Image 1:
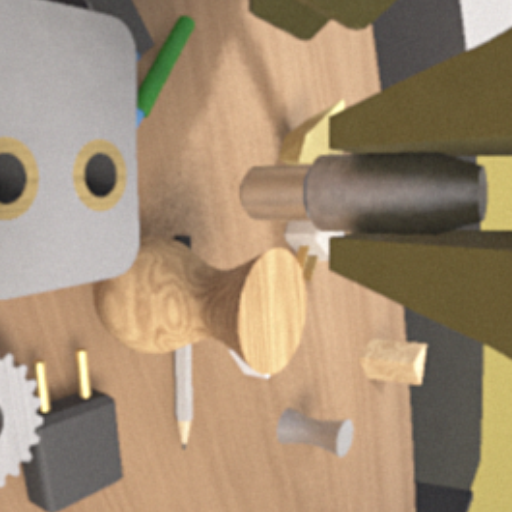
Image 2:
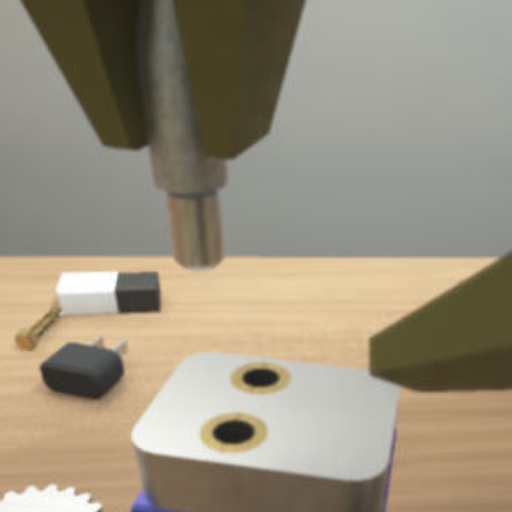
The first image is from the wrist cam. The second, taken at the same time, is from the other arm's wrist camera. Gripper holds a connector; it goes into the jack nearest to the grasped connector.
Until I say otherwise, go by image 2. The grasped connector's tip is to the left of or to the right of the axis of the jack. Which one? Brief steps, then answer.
Leading end at [200, 264], jack at [233, 432]
Gap along the axis ≈ 37.5 mm
Pushed straight in, it lands at [216, 431]
Its miss has a component of 17.0 px to the left
Scale that way ≈ 4.54 px/mm
Offset = 17.0 / 4.54 = 3.7 mm
Answer: Left
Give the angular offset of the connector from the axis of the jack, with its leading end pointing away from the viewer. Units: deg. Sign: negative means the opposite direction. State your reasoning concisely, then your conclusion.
Leading end at [200, 264]
30 mm back along its center line: [179, 67]
If it were straight, that would be at [180, 67]
The difference has a component of 0.3 px toward the viewer
At about 0.98 px/mm, that's 0.3 / 0.98 = 0.3 mm
Its back end leans asin(0.3 / 30) = 1° that way, so its leading end points away from the viewer
Answer: +1
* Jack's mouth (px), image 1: [100, 175]
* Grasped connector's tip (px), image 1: [250, 192]
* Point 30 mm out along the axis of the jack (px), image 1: [212, 171]
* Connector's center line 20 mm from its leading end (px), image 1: [359, 193]
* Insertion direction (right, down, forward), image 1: [-0.86, 0.00, 0.50]
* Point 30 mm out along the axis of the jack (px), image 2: [223, 304]
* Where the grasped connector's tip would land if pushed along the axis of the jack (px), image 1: [103, 192]
